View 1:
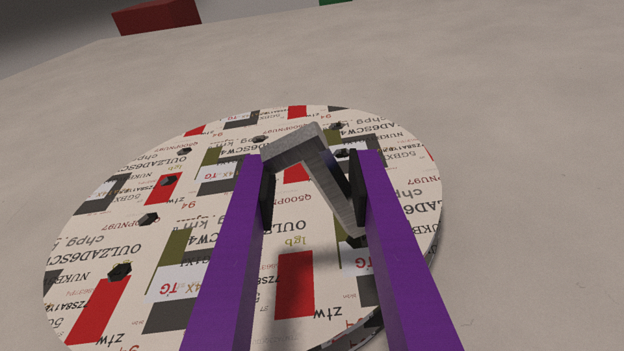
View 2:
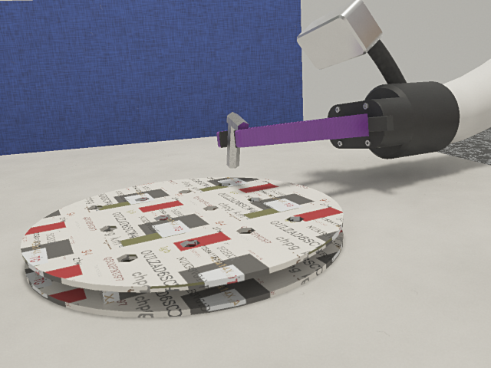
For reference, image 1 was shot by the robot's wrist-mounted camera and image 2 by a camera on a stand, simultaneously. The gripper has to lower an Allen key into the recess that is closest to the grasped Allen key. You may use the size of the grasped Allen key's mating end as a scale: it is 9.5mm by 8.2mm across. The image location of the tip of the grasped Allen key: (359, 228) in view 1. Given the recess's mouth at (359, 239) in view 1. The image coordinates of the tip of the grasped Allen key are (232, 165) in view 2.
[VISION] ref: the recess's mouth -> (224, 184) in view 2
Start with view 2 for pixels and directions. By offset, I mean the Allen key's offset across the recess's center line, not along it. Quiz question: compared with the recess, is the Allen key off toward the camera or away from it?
Away from it
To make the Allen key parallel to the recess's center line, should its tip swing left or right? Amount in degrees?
5.3° right
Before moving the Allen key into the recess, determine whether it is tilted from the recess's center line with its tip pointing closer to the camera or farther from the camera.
farther
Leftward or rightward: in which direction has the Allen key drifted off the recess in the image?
Rightward
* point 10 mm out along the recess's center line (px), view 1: (356, 219)
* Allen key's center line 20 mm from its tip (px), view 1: (332, 184)
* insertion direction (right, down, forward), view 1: [0.17, 0.80, 0.57]
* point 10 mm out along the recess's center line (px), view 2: (223, 171)
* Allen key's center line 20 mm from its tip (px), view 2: (234, 141)
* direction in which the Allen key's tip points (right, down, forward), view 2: [-0.06, 0.85, 0.53]
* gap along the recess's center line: 13.1 mm
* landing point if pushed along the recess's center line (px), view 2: (233, 183)
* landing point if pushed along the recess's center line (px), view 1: (362, 255)
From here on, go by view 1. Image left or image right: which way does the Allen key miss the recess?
Image right
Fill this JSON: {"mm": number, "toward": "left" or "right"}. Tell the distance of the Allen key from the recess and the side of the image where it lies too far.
{"mm": 0.7, "toward": "right"}
